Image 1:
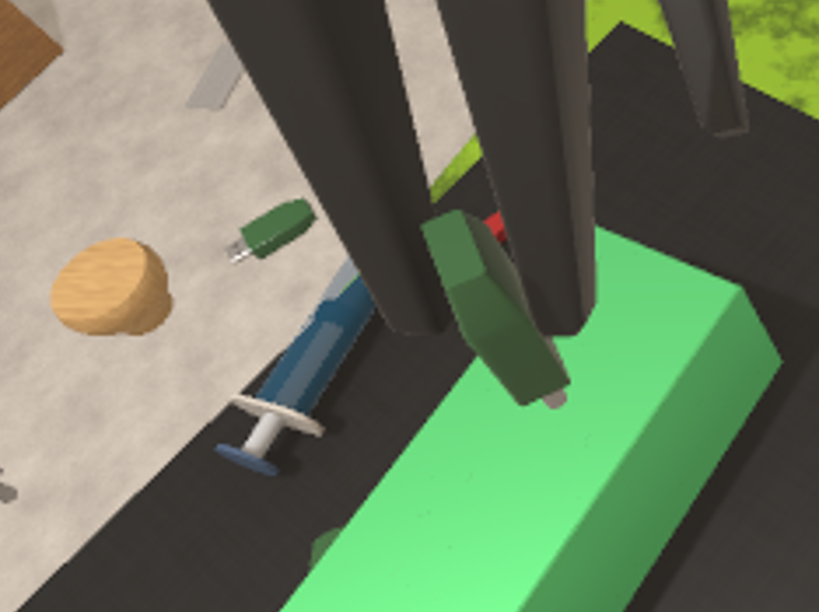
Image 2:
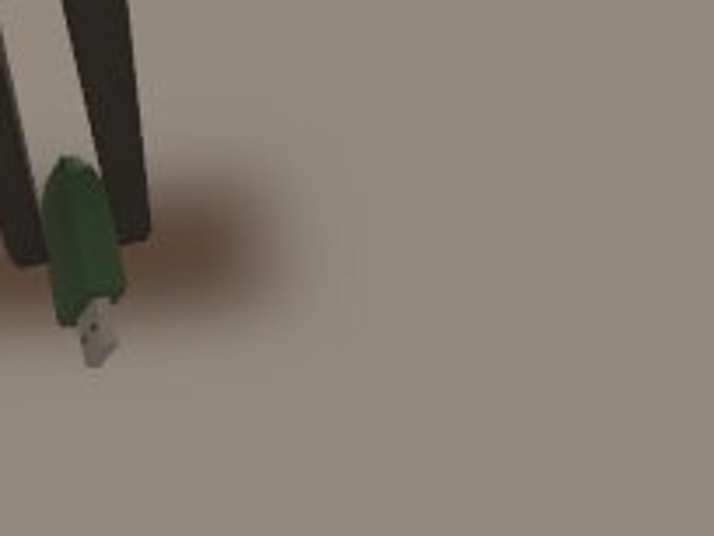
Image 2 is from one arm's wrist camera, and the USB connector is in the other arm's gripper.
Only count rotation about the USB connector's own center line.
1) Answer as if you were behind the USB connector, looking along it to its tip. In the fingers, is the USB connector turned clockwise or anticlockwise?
Anticlockwise
